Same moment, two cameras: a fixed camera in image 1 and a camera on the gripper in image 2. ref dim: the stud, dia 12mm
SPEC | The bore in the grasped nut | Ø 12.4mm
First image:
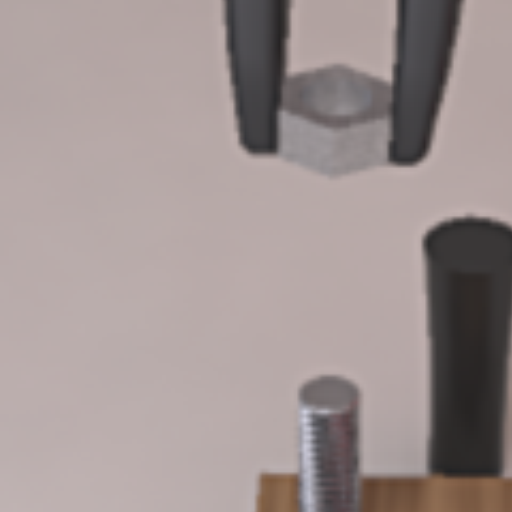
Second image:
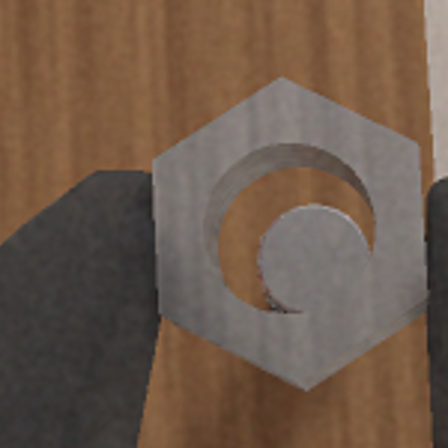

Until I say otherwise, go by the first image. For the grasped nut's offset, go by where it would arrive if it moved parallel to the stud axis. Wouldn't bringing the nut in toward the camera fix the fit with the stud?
Yes
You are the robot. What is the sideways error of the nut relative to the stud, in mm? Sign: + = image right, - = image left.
+0.8 mm
